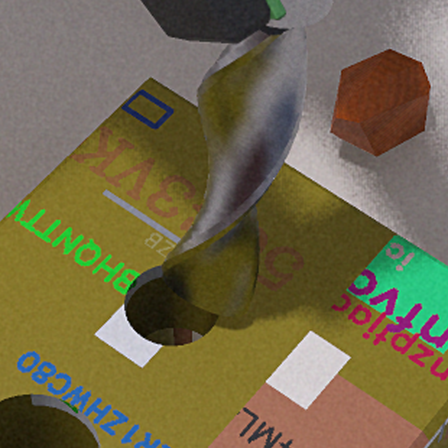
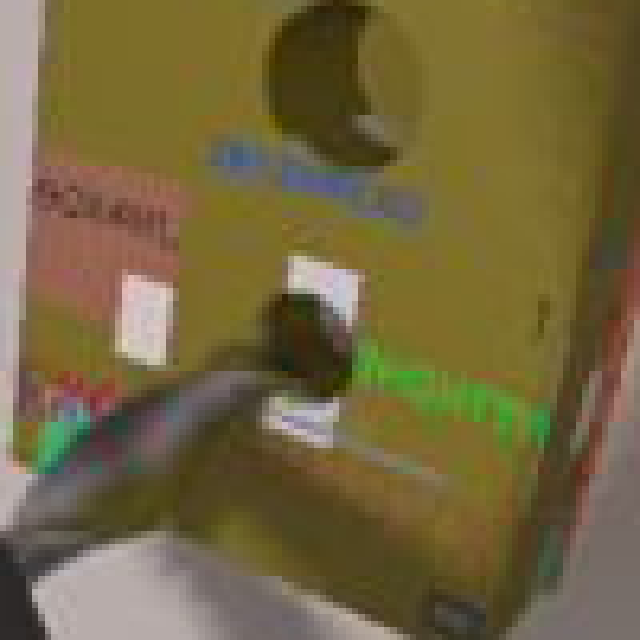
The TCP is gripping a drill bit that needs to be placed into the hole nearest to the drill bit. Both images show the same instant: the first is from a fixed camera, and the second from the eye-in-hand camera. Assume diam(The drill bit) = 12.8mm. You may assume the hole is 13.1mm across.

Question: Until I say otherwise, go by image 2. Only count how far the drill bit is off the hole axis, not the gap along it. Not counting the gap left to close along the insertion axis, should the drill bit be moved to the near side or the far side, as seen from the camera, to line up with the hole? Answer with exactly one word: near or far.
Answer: near
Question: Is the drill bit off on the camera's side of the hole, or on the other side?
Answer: the other side
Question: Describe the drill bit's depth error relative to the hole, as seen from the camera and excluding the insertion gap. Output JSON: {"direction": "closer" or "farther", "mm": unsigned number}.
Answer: {"direction": "farther", "mm": 4}
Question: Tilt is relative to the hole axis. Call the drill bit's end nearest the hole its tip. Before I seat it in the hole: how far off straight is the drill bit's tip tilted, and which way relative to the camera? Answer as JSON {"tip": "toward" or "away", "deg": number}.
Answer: {"tip": "toward", "deg": 9}
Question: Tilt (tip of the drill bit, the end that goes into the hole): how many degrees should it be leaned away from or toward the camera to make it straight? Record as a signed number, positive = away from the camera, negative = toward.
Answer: 9°
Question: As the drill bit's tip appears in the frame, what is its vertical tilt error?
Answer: Tip tilted up
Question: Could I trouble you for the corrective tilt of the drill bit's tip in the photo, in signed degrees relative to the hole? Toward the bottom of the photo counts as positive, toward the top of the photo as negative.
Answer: +7°
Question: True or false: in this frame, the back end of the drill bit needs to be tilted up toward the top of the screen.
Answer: True
